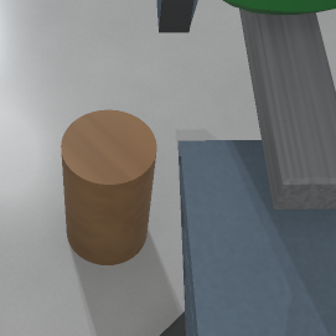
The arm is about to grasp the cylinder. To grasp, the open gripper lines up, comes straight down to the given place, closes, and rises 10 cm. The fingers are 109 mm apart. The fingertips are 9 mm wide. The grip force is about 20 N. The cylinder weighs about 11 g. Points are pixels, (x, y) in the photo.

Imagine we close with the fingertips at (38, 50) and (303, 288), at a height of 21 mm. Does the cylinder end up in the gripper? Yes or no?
No
